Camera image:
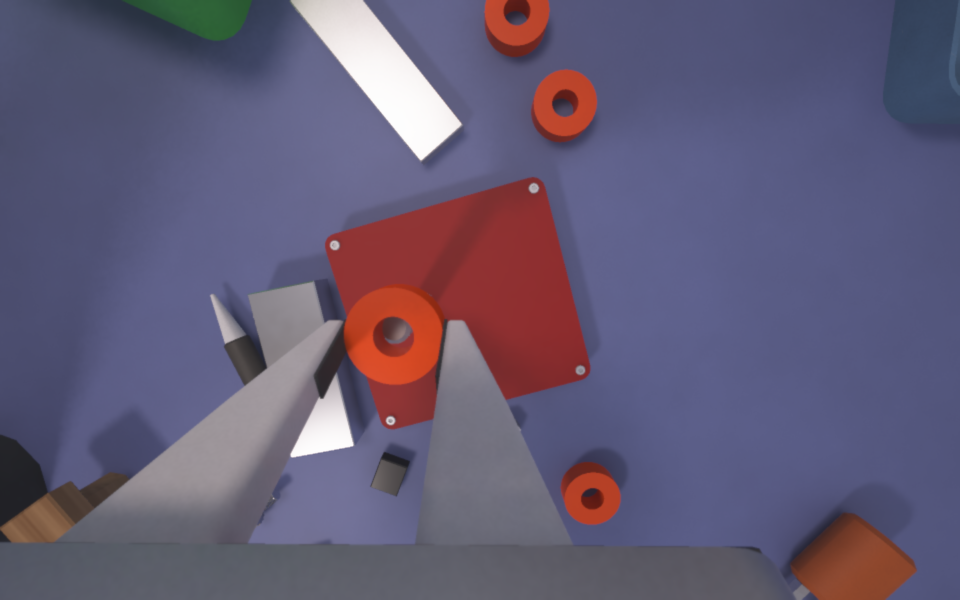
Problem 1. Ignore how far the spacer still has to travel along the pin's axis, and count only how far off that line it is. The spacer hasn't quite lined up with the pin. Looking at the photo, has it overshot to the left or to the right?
It has overshot to the right.

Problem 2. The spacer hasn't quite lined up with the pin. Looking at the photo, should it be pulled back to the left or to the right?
It should be pulled back to the left.

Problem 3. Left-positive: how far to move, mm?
3.1 mm
